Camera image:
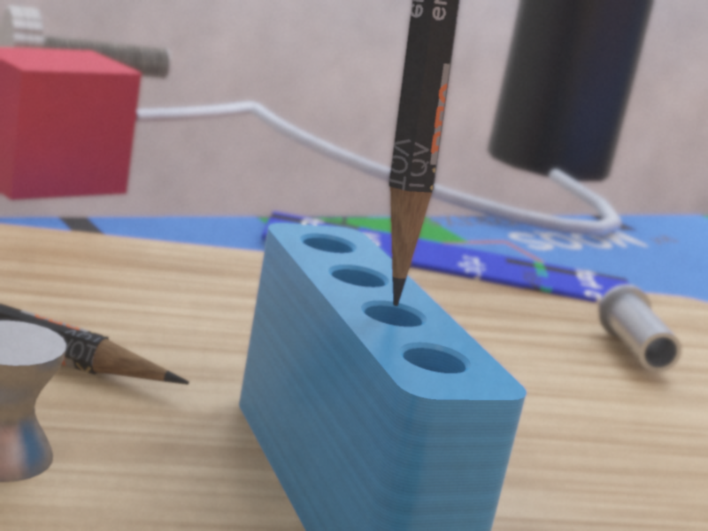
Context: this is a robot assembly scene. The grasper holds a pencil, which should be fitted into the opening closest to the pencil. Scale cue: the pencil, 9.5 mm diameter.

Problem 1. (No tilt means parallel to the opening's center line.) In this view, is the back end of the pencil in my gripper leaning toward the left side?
Yes

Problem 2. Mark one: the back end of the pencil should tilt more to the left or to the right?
right

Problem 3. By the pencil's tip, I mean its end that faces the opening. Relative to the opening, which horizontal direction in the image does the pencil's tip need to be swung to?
Left

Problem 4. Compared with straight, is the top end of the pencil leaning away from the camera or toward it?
Away
